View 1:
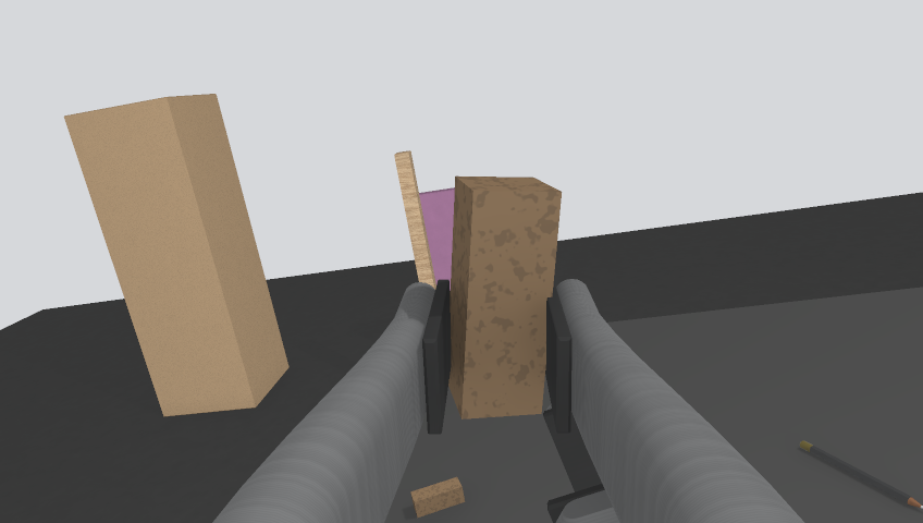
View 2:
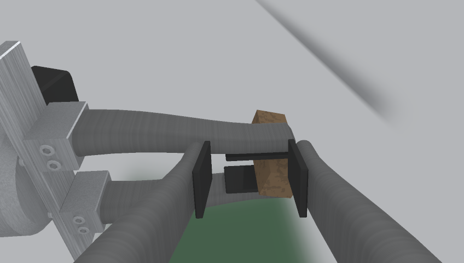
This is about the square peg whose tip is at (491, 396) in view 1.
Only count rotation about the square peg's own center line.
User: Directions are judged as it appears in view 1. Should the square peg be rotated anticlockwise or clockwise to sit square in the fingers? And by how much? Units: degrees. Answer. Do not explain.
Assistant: 14° clockwise
